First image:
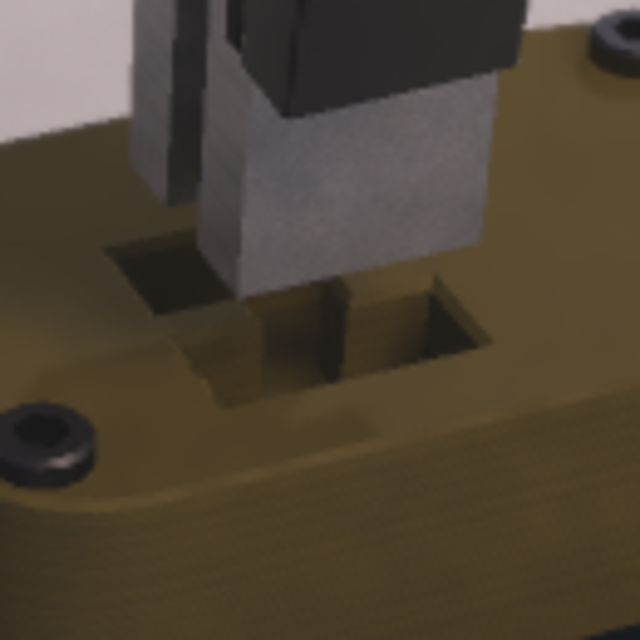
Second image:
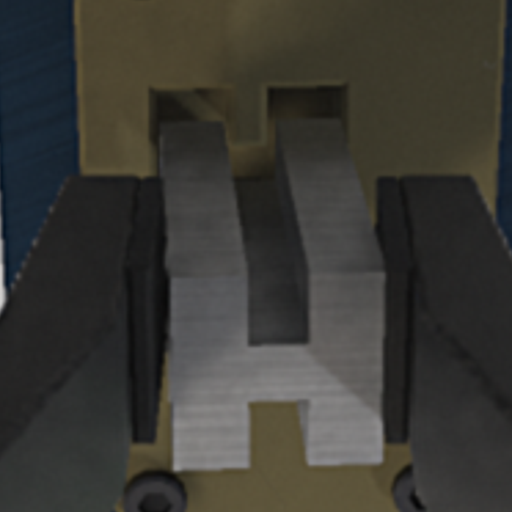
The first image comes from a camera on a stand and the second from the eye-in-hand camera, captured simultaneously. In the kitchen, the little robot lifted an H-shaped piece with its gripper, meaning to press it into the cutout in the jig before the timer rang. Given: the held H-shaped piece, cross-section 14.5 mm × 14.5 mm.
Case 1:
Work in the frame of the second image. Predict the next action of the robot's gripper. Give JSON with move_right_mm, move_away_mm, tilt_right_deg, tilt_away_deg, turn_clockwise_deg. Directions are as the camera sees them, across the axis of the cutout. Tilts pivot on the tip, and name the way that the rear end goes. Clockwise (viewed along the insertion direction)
{"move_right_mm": 0.3, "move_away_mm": 0.2, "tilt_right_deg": 0, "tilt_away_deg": 0, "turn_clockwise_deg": 0}
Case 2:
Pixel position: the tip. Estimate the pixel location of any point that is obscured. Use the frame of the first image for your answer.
(301, 201)
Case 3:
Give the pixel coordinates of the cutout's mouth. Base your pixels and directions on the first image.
(294, 295)
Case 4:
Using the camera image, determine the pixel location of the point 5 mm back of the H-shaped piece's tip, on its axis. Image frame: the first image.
(306, 123)
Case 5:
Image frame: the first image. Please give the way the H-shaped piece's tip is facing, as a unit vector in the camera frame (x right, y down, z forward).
[0.00, 0.77, 0.64]
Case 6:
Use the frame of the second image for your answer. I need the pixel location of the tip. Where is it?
(250, 204)
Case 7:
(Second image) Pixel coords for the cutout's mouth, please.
(249, 177)
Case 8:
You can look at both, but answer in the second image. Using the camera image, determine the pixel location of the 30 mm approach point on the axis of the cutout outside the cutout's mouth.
(275, 328)
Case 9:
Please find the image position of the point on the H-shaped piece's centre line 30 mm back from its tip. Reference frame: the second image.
(277, 367)
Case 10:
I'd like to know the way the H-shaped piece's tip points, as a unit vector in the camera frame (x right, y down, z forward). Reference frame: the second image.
[-0.07, -0.41, 0.91]
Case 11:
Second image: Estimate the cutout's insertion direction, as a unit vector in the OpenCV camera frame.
[-0.07, -0.40, 0.91]
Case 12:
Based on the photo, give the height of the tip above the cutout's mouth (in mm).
6.6 mm
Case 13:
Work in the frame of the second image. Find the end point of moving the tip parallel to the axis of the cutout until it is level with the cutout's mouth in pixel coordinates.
(245, 175)
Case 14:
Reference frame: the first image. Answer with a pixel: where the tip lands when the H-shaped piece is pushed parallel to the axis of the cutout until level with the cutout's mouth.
(294, 299)
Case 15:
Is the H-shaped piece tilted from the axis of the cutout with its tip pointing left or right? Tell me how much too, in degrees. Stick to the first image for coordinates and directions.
0 degrees
